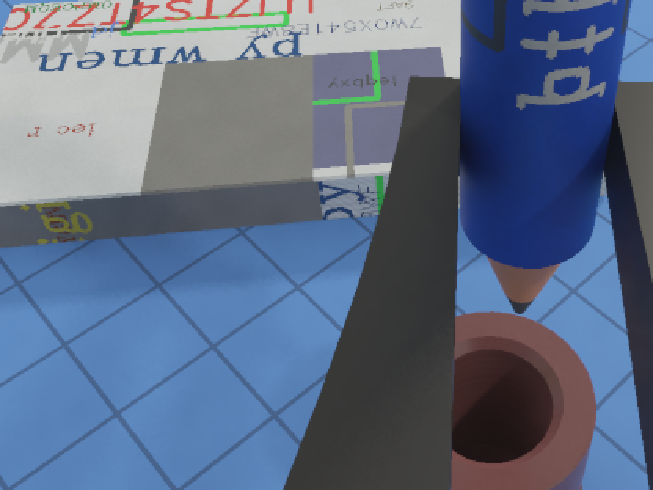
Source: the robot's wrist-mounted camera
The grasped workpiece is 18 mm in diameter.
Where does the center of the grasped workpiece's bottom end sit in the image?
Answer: (519, 308)
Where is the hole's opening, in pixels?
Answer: (491, 398)
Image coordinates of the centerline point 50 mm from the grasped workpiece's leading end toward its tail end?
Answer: (541, 46)
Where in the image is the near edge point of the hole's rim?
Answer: (485, 458)
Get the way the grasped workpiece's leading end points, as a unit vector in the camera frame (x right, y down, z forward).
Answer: [-0.02, 0.73, 0.68]
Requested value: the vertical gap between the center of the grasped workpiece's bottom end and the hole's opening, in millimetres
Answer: 21.9 mm
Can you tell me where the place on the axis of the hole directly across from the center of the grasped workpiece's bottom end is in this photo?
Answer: (496, 321)
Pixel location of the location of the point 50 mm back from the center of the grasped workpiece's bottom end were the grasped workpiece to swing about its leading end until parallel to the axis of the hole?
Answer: (545, 45)
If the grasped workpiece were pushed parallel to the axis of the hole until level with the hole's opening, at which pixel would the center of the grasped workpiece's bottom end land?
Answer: (511, 385)
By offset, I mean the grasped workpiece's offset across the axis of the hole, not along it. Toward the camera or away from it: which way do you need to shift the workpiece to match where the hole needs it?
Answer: Toward
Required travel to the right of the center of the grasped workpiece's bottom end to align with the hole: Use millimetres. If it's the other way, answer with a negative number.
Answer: -3.2
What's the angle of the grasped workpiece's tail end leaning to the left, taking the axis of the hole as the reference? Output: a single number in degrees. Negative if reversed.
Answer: 1
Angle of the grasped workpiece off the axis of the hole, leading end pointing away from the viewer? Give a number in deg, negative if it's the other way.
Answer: 0
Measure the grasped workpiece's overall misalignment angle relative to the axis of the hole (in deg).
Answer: 1 deg
